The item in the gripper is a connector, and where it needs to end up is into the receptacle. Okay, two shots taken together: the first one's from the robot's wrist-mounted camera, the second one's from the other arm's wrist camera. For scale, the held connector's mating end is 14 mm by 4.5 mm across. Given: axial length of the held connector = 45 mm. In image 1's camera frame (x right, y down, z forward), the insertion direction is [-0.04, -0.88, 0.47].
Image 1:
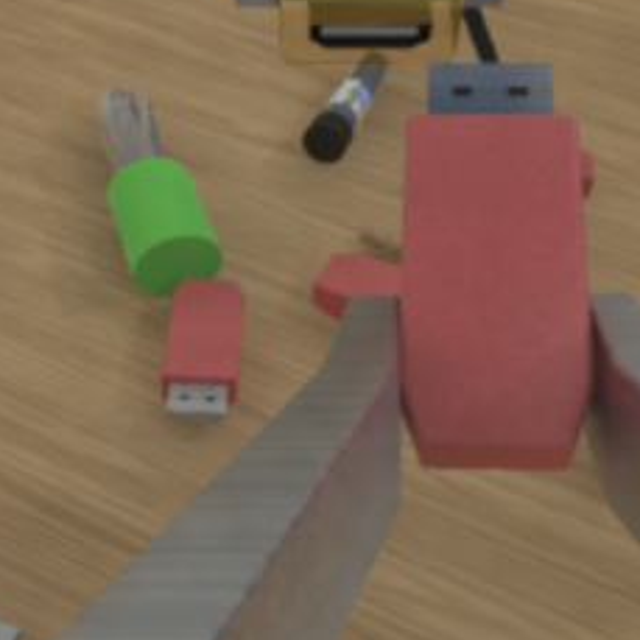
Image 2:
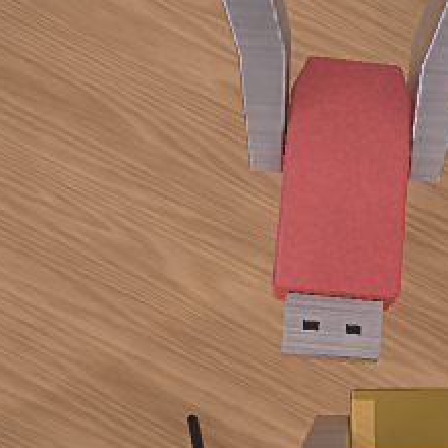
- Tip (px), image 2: (329, 359)
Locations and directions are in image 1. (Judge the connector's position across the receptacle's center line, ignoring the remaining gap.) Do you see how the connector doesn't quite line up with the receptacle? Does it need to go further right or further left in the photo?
It needs to go further left.
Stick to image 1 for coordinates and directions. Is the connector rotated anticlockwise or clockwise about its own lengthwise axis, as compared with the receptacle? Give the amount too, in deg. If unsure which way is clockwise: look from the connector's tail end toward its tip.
Anticlockwise, 6.5°
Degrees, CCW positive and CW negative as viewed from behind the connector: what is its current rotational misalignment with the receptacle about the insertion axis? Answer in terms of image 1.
6.5°
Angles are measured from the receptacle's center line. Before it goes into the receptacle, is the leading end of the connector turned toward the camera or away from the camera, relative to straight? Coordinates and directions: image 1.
away
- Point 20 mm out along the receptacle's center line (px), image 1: (377, 186)
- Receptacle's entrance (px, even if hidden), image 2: (423, 393)
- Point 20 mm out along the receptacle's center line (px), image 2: (419, 261)
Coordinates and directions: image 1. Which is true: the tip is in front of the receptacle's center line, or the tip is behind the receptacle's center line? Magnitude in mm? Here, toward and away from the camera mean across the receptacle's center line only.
Behind, 2.0 mm
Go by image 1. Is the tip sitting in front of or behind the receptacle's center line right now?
Behind
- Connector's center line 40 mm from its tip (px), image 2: (350, 105)
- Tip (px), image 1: (489, 73)
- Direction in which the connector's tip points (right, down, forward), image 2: [-0.08, 0.98, -0.21]
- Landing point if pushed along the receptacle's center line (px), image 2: (329, 394)
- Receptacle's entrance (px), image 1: (370, 37)
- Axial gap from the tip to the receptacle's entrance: 5.2 mm
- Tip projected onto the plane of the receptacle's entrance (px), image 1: (484, 36)
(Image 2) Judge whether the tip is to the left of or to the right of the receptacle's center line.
Left
